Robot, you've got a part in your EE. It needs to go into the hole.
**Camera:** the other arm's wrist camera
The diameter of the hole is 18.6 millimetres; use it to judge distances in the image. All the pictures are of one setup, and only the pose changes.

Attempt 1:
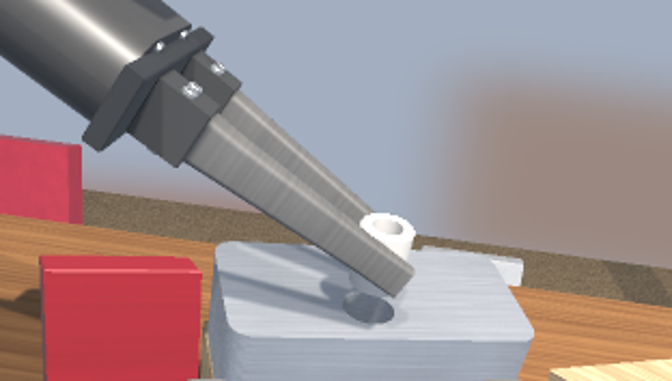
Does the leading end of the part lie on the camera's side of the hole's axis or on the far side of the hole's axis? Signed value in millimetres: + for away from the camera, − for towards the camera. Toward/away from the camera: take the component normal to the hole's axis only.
0.0
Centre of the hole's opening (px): (368, 308)
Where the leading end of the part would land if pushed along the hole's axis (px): (368, 308)
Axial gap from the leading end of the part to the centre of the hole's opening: 11.2 mm

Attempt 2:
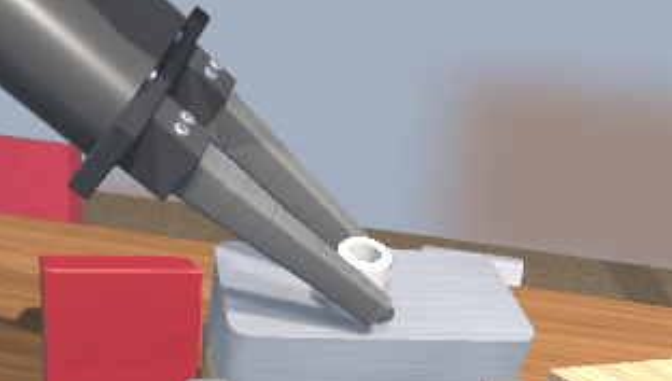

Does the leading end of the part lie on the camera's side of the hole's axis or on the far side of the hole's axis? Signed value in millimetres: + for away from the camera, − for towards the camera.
-1.6
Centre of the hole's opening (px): (368, 308)
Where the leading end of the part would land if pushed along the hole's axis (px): (352, 307)
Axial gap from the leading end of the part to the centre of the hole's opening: 1.8 mm

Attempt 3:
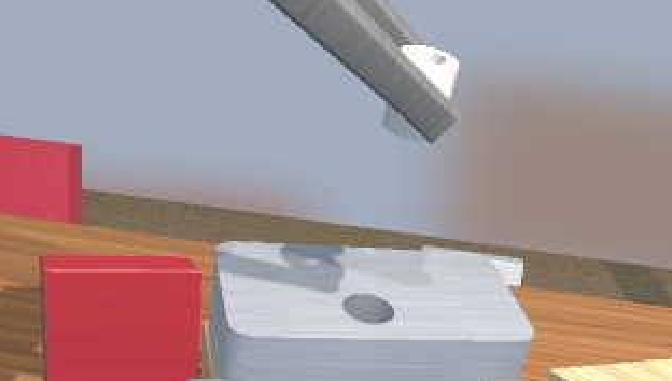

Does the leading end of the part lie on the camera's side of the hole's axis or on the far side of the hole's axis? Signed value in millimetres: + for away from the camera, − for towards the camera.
0.0
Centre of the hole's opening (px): (368, 308)
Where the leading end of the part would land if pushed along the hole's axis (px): (368, 308)
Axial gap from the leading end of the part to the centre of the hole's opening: 66.0 mm
